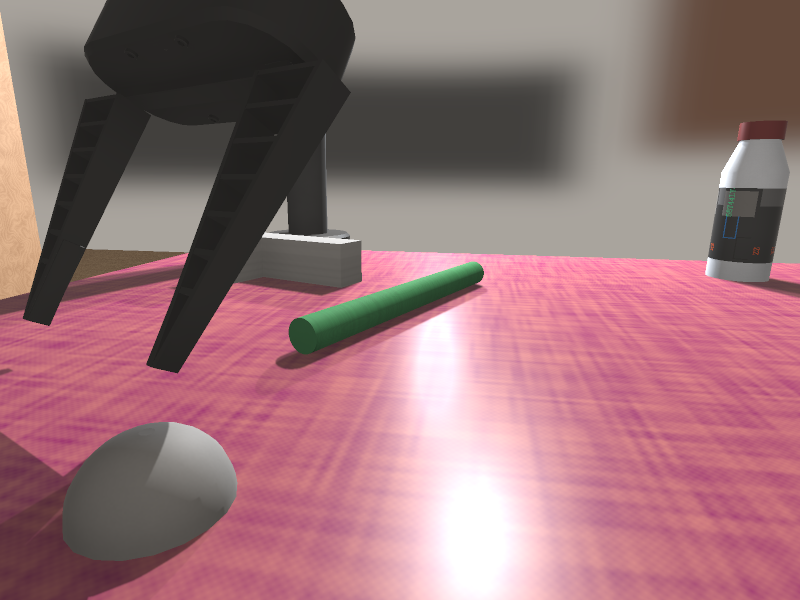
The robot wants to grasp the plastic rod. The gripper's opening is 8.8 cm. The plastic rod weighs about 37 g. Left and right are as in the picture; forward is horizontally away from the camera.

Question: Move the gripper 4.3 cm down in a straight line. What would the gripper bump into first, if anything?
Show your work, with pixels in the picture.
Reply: Path of the gripper's tip: (90, 342) to (106, 446)
Height above the table: 1.7 cm to -2.6 cm
After 1.5 cm, a finger hits the table at (52, 357).
Answer: The table
